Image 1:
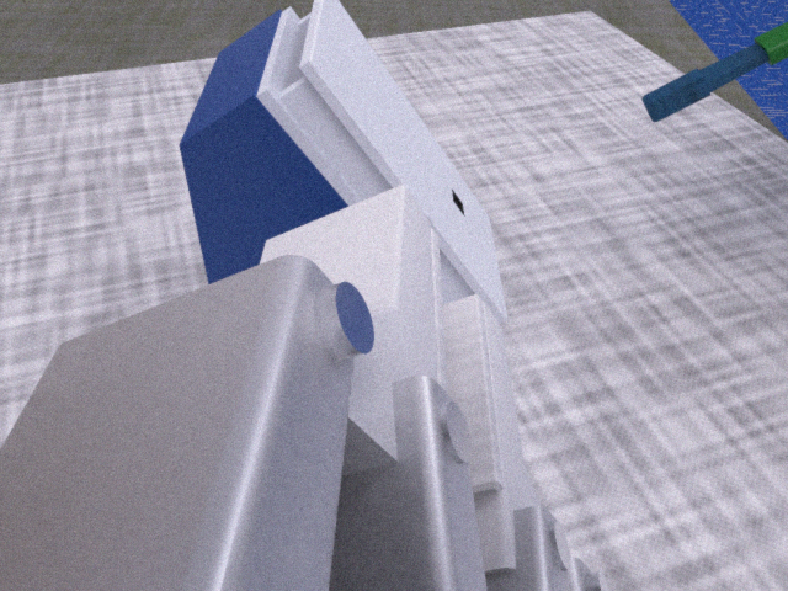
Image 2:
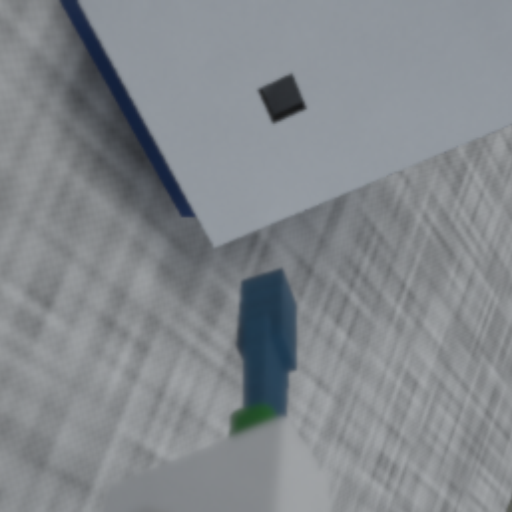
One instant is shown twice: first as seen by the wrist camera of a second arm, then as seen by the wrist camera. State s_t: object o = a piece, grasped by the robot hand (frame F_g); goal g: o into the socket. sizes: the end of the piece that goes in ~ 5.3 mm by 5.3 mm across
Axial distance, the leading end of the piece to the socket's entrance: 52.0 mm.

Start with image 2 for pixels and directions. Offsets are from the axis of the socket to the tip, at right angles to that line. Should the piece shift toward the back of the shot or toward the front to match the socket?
Toward the front
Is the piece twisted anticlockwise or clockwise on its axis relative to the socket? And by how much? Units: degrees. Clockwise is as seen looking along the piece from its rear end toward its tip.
clockwise, 5 deg
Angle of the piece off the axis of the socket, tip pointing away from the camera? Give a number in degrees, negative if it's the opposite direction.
0
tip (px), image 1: (647, 110)
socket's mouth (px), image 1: (458, 202)
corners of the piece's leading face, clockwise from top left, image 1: (641, 99), (645, 106), (652, 121), (648, 114)
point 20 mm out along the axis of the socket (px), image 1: (525, 167)
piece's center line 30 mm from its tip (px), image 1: (773, 46)
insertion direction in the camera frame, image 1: [-0.84, 0.42, 0.36]
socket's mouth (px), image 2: (282, 99)
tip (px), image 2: (269, 288)
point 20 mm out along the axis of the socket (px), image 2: (282, 158)
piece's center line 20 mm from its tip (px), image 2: (265, 392)
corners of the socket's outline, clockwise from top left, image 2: (259, 90), (291, 75), (305, 108), (273, 122)
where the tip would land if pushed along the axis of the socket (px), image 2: (271, 105)
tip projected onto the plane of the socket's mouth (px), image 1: (461, 207)
